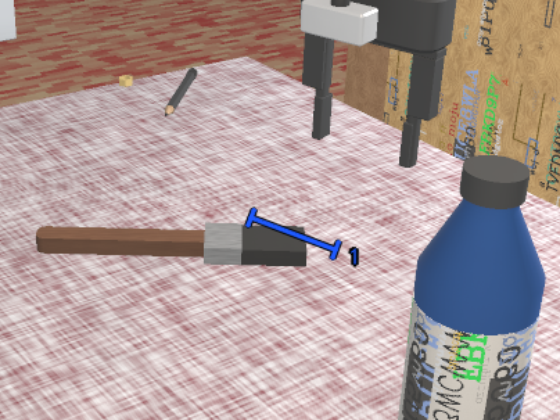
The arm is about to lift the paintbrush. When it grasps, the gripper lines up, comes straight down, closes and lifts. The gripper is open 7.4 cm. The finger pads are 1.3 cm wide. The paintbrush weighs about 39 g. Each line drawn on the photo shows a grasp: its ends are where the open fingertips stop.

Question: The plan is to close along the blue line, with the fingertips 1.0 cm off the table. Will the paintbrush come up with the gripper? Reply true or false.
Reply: false
